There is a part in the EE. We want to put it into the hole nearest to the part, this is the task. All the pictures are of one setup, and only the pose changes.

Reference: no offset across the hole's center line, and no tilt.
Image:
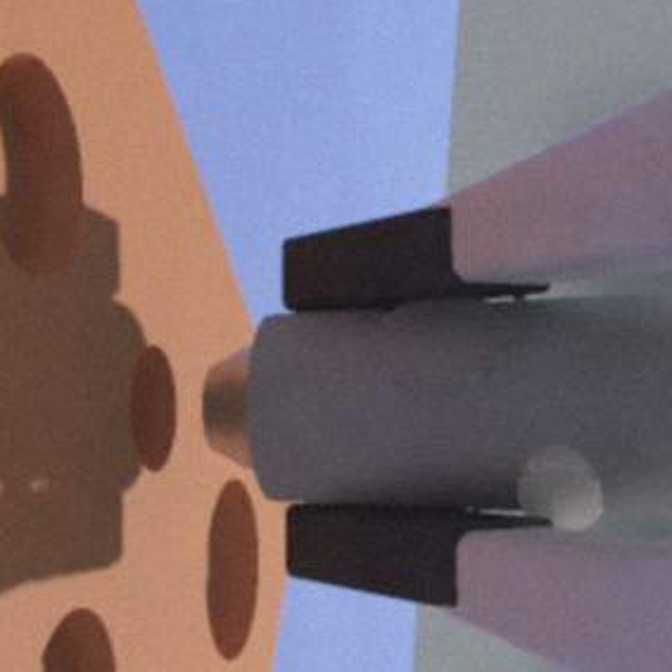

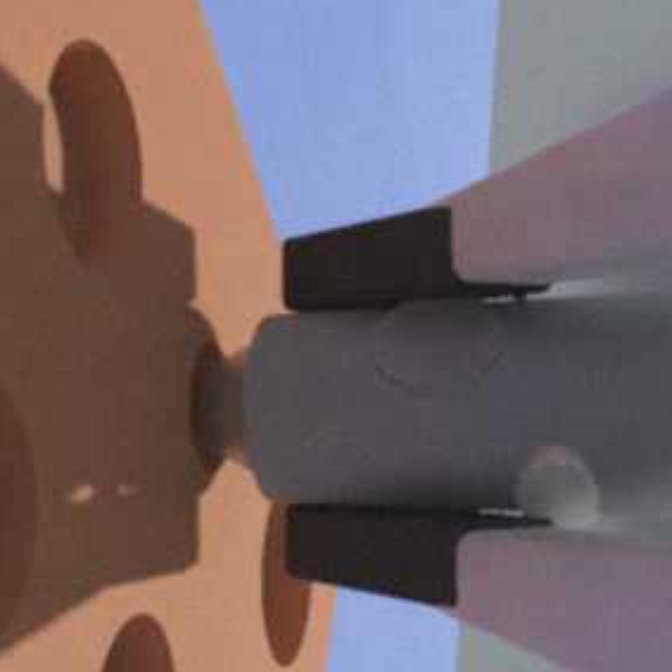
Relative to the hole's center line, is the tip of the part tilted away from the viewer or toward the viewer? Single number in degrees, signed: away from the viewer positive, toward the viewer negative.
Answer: 0
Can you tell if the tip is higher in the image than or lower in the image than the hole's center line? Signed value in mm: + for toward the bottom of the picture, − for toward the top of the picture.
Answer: 0.1
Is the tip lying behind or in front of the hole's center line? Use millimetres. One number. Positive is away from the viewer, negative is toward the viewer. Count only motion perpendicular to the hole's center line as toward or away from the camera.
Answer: 0.0

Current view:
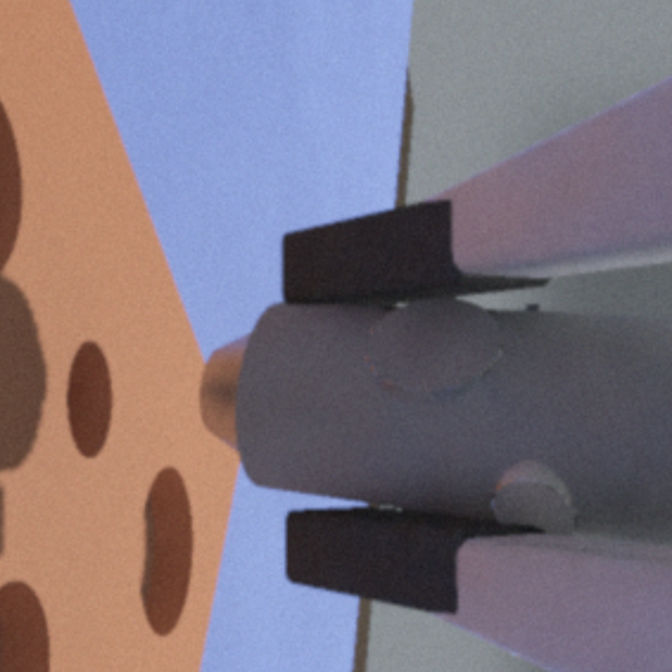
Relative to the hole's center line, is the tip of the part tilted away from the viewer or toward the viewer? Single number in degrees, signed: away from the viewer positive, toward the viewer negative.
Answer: 7
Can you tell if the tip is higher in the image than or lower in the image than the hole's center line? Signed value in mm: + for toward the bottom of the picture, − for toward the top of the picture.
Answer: -1.2
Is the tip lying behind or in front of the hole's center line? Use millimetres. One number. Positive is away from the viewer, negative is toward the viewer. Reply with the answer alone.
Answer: -4.5

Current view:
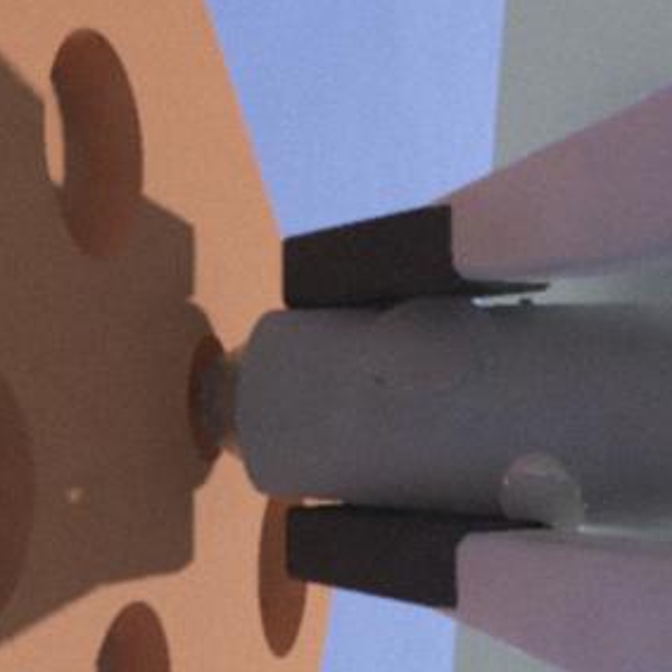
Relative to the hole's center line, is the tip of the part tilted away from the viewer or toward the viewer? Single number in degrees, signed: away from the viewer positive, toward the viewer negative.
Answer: 4
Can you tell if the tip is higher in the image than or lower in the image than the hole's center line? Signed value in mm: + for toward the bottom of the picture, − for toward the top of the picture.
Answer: 0.3
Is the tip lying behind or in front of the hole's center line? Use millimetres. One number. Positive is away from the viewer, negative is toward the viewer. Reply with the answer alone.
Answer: 0.5

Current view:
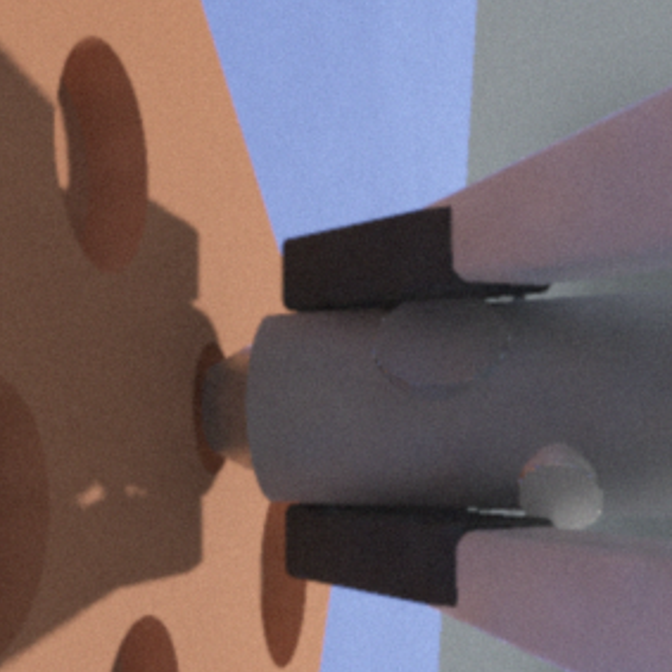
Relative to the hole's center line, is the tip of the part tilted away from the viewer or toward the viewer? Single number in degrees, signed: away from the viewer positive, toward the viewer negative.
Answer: 0
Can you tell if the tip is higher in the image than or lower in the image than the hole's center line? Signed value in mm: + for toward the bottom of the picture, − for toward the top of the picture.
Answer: 0.0
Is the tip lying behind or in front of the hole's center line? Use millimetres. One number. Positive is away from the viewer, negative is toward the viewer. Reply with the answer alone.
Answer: 0.0
